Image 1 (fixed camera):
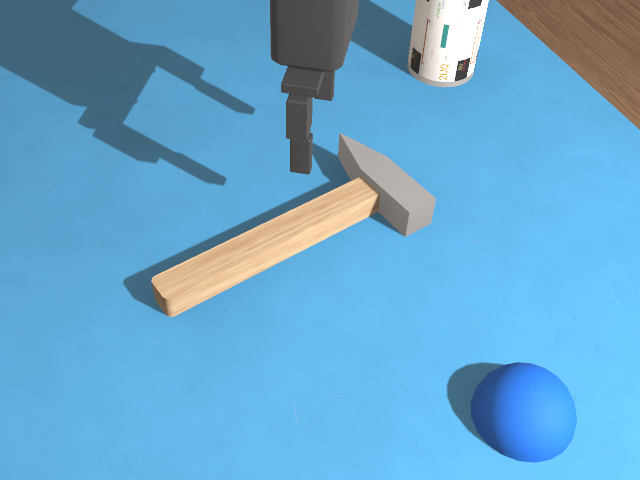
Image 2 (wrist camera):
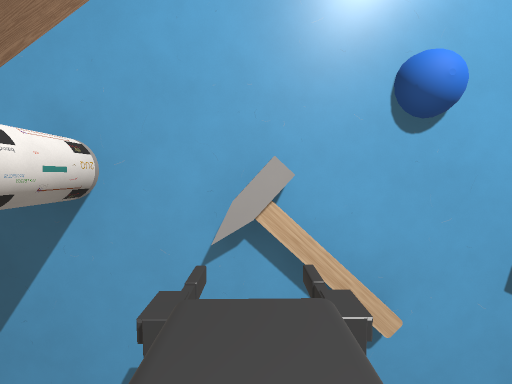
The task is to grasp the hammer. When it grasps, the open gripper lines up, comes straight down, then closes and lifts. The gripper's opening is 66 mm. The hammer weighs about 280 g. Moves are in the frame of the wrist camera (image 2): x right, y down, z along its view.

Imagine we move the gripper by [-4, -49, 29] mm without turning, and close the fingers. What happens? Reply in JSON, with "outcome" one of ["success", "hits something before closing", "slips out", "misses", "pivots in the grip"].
{"outcome": "success"}

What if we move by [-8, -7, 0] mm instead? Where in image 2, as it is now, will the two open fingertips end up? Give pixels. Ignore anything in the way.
[195, 264] and [291, 263]

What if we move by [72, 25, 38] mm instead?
[300, 287] and [378, 286]

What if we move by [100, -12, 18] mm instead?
[342, 250] and [429, 249]

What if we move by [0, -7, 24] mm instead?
[212, 254] and [296, 254]

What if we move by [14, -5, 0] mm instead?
[227, 266] and [323, 265]

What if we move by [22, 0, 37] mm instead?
[241, 258] and [319, 257]

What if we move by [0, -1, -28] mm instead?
[196, 288] and [312, 287]

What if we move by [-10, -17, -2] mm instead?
[190, 250] and [288, 249]
